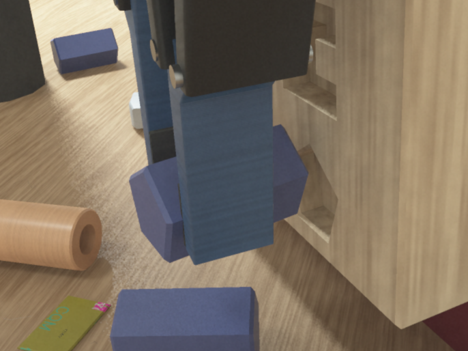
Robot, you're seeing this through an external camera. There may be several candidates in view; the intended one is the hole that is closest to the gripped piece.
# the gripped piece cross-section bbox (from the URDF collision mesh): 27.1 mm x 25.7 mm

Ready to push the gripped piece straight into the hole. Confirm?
No. Swing the gripped piece's rear end 3 deg toward the top of the picture and 4 deg further from the camera, pivoting on its tip. Roll it 4 deg anticlockwise, as seen from its rear end. Shift the gripped piece 9.6 mm toward the bottom of the picture and 6.8 mm further from the camera. Then slide it straight in.

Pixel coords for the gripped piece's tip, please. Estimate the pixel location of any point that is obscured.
(284,166)

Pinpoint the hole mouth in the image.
(311,192)

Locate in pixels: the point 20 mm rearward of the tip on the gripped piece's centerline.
(224,186)

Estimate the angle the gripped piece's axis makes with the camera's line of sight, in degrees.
62 deg

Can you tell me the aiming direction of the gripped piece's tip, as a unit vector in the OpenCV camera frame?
[0.85, -0.28, 0.45]

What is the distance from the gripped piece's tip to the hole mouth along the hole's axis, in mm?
9.0 mm

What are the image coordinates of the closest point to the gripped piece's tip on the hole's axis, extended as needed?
(285,200)

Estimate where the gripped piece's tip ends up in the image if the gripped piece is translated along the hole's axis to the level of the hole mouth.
(311,158)
